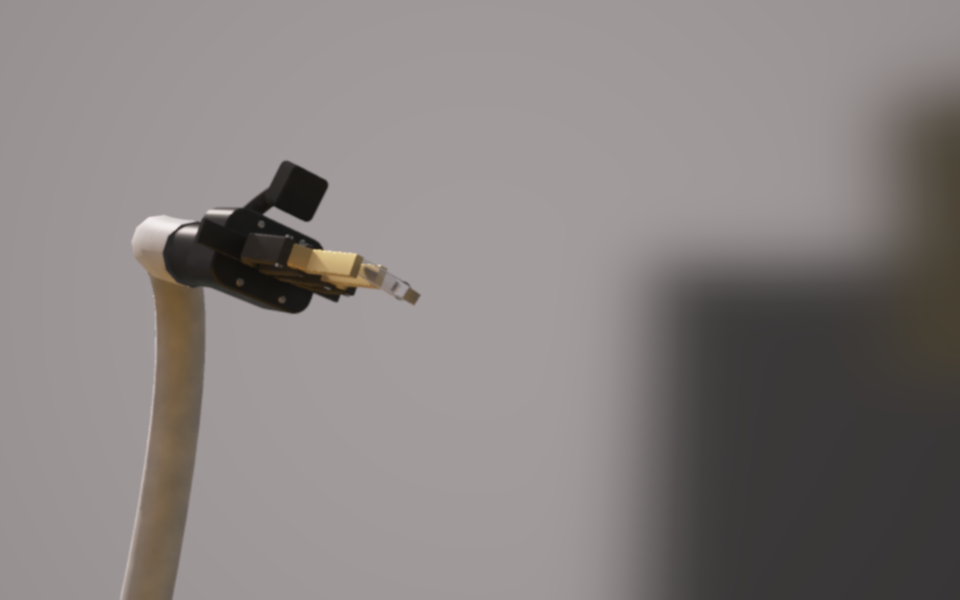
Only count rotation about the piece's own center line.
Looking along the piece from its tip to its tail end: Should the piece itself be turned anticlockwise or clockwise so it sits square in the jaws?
Anticlockwise
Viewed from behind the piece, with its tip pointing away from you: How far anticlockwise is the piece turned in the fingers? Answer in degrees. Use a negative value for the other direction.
+7
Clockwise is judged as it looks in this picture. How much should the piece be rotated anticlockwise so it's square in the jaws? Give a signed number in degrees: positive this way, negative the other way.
+7
